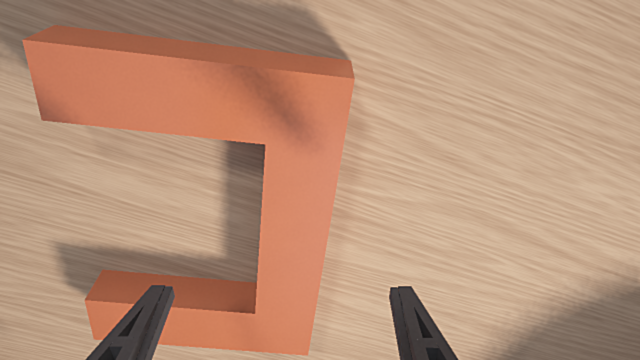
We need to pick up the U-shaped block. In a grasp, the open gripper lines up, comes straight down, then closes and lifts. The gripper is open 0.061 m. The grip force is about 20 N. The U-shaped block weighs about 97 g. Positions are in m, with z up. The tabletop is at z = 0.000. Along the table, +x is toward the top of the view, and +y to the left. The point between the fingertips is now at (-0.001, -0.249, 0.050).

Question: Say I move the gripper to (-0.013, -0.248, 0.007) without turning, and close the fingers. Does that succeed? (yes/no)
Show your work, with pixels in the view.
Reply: Open fingertips: (208, 229) and (368, 230)
Their height above the table: 0.007 m
Way in: clear.
The fingers overlap it by 0.010 m from their tips.
Width at the pads: 0.024 m
Once gripped, the pads press on it about 5° from head-on.
Weight: about 97 g
Center of mass: (231, 222), 0.025 m horizontally from the middle of where it's gripped
The pads can hold that.
Answer: yes

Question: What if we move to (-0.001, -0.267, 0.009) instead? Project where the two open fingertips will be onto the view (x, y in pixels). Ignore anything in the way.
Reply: (254, 207) and (423, 208)

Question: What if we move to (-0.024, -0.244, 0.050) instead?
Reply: (170, 342) and (366, 343)

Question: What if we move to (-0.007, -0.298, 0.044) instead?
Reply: (347, 289) and (548, 290)
